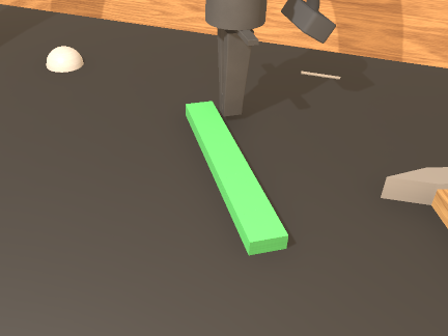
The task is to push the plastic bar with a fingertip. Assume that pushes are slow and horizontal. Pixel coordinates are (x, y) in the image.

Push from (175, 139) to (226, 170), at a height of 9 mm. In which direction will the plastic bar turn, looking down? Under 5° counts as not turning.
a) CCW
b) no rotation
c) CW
b
